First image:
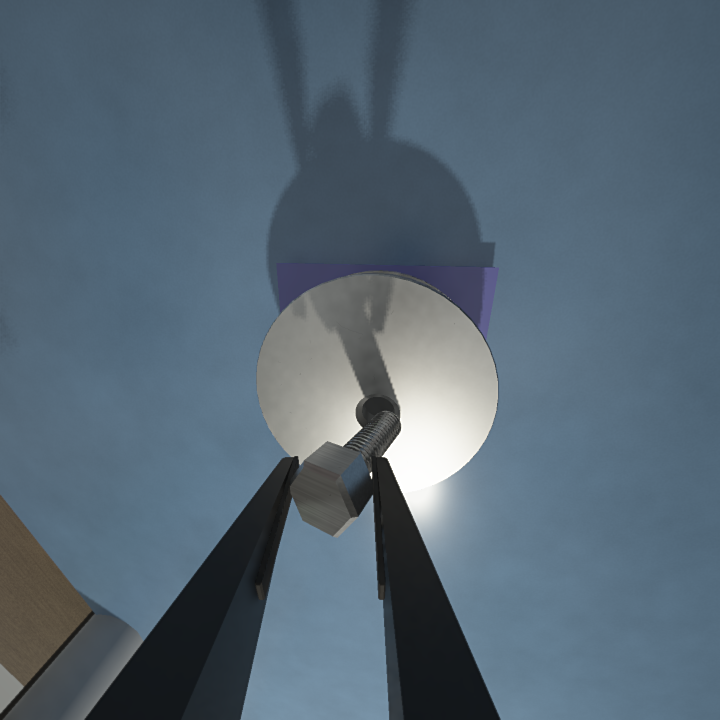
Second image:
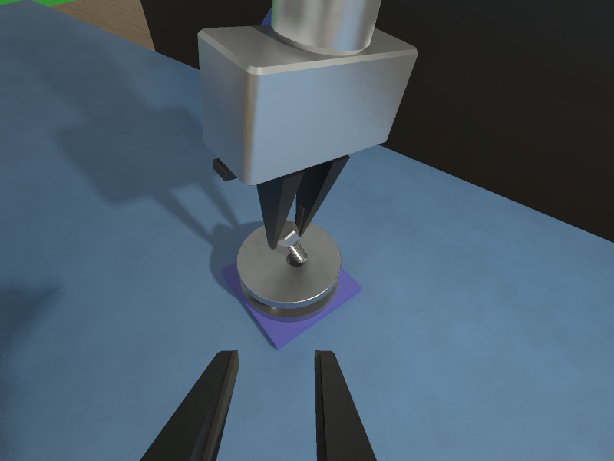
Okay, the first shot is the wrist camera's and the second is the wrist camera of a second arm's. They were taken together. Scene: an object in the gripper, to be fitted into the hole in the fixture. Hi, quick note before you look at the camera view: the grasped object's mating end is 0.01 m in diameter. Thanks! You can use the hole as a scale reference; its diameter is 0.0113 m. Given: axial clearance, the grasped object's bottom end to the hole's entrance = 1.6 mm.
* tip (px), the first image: [388, 424]
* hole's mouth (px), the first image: [377, 414]
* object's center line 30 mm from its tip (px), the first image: [342, 475]
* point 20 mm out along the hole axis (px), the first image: [371, 452]
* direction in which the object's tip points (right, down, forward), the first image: [0.45, -0.21, 0.87]
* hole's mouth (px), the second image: [296, 259]
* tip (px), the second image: [301, 257]
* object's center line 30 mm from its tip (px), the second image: [288, 236]
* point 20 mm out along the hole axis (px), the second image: [295, 242]
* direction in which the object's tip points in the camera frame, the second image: [0.30, 0.54, 0.79]
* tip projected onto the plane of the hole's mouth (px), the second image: [301, 258]
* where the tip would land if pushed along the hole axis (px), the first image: [388, 421]

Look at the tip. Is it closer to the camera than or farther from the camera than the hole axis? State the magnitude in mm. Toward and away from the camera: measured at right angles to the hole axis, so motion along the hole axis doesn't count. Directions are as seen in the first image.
farther, 2.0 mm

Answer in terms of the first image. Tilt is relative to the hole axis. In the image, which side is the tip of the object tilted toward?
Right

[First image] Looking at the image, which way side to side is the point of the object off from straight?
Right

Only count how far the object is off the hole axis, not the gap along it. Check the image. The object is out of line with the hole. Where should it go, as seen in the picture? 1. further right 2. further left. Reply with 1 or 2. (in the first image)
2

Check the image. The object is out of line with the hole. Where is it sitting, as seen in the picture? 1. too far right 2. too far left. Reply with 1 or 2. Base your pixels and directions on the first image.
1

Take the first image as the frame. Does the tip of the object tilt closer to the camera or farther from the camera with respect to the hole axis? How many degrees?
farther, 4 degrees

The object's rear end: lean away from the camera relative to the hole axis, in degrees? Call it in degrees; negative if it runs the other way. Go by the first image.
-4
